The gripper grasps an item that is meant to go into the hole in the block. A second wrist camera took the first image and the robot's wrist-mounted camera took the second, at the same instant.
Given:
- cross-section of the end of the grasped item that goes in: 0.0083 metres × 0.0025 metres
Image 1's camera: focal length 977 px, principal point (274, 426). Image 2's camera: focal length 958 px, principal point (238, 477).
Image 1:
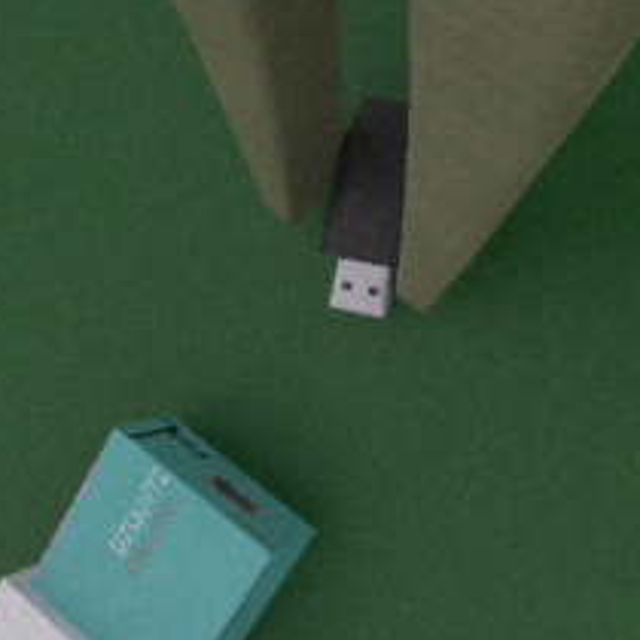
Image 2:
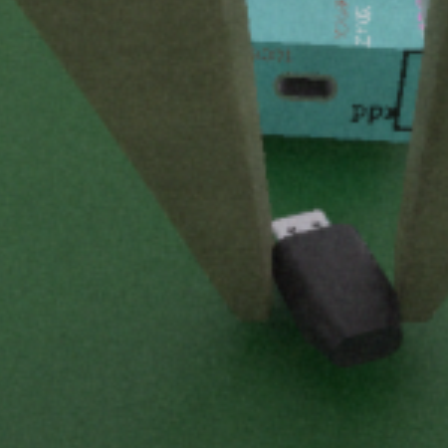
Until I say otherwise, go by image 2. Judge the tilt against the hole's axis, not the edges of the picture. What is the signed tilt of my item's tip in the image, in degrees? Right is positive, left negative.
-22°
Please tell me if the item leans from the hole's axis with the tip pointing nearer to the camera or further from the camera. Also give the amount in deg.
Nearer, 1 deg
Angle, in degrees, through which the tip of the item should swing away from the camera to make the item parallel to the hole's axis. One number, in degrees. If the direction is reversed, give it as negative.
1
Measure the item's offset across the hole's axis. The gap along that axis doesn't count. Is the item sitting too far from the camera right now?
Yes
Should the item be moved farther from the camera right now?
No
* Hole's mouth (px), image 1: (234, 495)
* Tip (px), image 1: (357, 313)
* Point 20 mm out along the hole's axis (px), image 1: (305, 380)
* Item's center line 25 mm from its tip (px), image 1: (397, 124)
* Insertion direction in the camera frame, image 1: [-0.50, 0.80, 0.33]
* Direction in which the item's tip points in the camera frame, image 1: [-0.19, 0.96, 0.18]
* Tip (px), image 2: (296, 221)
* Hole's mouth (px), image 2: (305, 87)
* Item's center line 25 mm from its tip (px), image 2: (360, 333)
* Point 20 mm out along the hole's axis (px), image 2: (300, 153)
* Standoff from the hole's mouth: 30.6 mm
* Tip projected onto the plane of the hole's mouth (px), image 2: (304, 114)
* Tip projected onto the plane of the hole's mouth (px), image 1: (247, 489)
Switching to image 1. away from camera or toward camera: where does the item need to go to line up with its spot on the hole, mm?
toward camera, 4.5 mm
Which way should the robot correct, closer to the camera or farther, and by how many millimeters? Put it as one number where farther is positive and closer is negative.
-4.5 mm
